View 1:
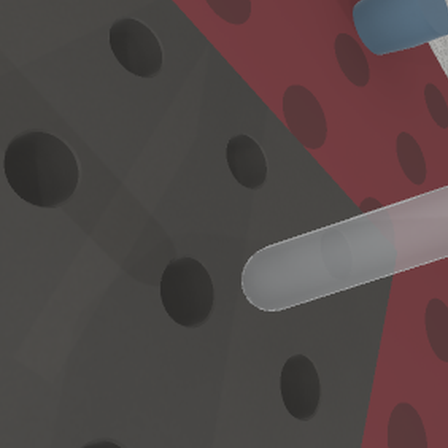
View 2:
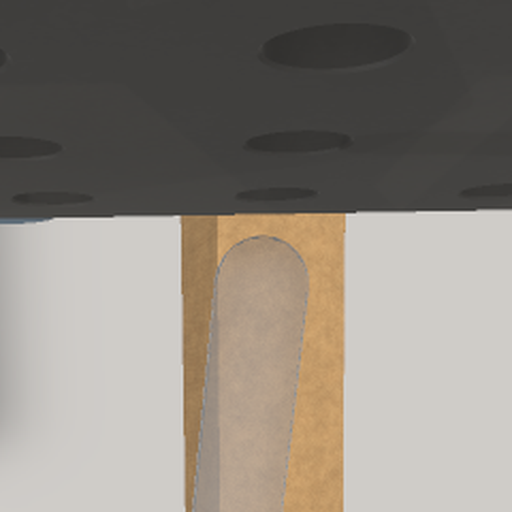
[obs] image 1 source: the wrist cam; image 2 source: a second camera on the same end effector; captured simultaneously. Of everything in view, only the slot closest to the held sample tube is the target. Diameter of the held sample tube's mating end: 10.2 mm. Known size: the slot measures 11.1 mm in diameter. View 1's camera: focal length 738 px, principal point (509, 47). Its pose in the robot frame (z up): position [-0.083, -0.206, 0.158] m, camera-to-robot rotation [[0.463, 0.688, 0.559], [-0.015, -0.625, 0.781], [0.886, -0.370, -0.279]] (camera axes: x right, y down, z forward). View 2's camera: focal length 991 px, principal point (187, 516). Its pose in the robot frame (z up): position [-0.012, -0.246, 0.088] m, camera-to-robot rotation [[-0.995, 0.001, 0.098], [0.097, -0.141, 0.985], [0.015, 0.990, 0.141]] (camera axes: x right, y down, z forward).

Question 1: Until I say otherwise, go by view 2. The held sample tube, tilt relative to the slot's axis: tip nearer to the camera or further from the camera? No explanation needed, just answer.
nearer
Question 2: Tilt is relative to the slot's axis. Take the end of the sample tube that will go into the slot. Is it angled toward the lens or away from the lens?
Toward the lens
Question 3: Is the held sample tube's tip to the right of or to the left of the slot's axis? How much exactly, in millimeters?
3.3 mm left
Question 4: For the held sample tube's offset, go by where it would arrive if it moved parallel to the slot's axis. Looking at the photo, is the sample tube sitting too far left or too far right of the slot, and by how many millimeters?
Too far left, 3.3 mm
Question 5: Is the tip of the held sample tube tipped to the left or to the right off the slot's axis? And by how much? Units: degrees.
7° right
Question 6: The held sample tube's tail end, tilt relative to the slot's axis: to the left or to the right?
left
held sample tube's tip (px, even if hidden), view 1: (247, 286)
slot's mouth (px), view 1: (189, 290)
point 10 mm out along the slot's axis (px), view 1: (237, 272)
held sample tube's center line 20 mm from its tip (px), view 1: (360, 249)
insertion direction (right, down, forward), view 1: [-0.89, 0.37, 0.28]
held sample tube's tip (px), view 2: (266, 236)
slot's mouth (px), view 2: (297, 144)
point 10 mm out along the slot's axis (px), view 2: (297, 242)
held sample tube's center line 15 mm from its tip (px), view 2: (251, 377)
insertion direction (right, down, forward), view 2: [-0.01, -0.99, -0.14]
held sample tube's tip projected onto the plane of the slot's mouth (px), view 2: (266, 144)
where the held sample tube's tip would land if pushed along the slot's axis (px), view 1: (202, 302)
